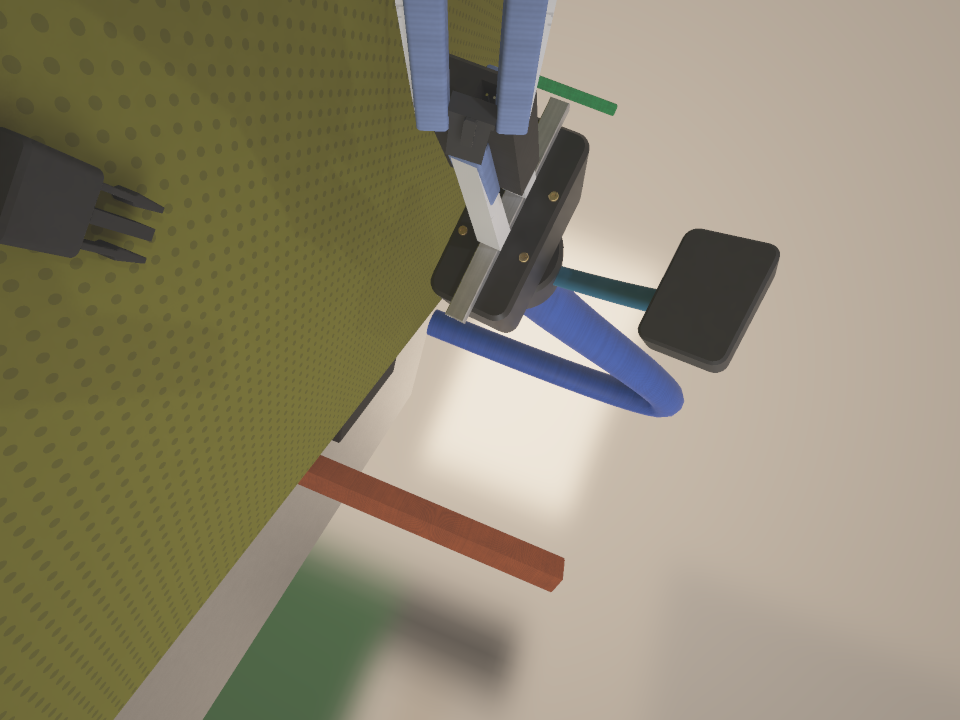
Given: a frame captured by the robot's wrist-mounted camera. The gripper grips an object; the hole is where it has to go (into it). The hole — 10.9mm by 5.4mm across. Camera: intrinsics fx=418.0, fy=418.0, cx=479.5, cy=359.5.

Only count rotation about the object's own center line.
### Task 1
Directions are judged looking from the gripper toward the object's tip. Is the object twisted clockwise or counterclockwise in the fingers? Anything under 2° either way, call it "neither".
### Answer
Clockwise
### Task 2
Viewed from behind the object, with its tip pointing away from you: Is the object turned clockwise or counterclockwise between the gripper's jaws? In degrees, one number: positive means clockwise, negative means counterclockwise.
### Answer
12
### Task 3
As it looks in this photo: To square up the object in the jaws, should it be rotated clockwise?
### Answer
No
